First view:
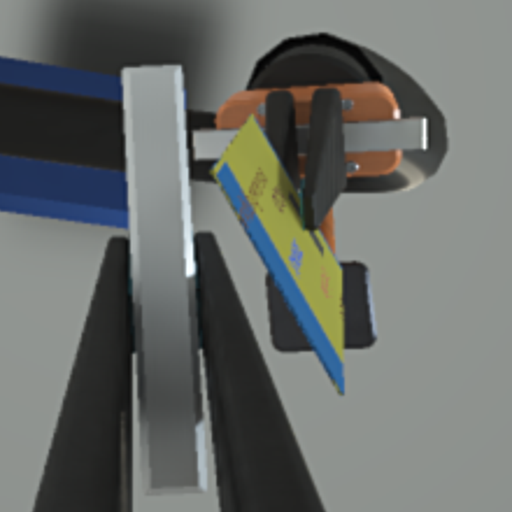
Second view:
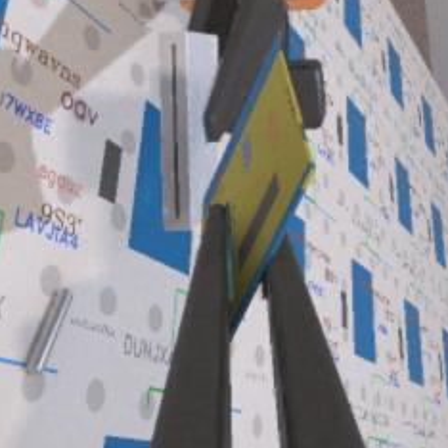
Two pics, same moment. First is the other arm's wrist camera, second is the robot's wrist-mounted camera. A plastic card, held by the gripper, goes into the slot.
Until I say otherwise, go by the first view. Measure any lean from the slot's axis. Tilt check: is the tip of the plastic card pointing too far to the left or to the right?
left

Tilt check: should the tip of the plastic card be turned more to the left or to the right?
right

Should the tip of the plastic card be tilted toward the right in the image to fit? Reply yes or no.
yes

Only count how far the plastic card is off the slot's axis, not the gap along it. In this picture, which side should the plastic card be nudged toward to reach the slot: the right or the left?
It should be nudged toward the left.

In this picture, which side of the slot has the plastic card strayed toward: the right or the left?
It has strayed toward the right.

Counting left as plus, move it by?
23.6 mm

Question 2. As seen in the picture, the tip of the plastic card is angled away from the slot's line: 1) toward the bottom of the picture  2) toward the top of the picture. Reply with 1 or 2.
1

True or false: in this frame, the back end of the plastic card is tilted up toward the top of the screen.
True

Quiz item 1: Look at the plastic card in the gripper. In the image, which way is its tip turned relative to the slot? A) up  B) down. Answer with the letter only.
B

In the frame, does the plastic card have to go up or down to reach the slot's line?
It has to go up in the frame.
